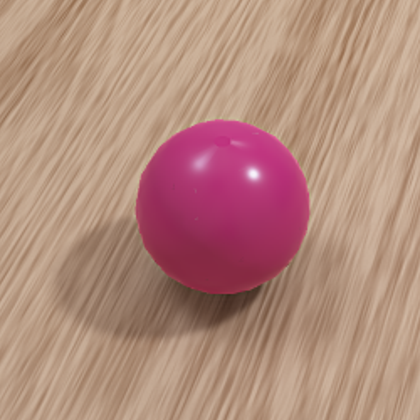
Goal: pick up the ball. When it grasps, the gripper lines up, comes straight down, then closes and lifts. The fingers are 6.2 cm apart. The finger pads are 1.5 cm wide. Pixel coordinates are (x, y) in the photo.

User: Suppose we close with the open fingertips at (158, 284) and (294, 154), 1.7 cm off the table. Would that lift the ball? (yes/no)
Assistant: yes
